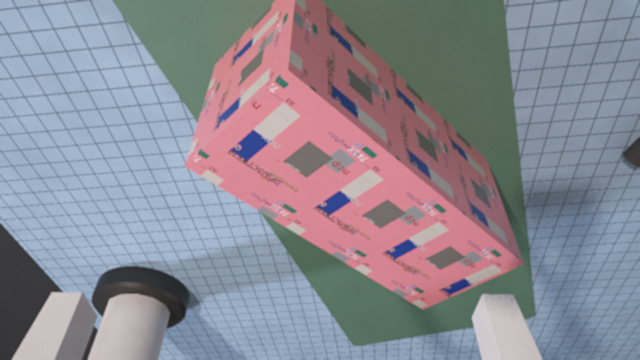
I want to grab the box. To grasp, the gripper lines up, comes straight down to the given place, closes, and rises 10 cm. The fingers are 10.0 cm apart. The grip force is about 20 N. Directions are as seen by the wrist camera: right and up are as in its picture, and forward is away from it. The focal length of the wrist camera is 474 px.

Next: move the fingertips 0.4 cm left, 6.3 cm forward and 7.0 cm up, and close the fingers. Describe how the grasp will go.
The fingers miss it, and close on air.

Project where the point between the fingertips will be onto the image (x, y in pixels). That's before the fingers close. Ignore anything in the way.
(285, 83)
